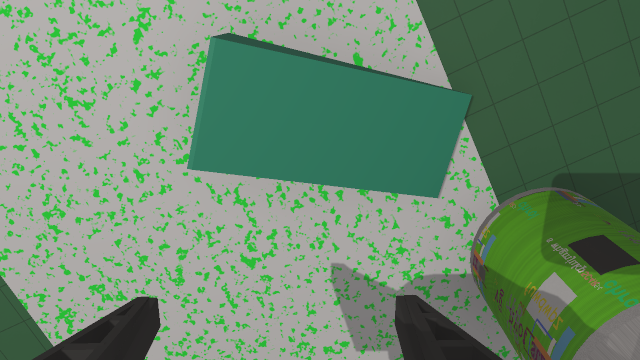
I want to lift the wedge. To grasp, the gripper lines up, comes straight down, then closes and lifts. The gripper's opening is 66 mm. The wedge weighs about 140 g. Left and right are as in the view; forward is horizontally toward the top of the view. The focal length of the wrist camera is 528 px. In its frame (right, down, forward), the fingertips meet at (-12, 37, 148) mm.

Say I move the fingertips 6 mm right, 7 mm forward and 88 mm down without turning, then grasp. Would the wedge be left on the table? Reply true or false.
true
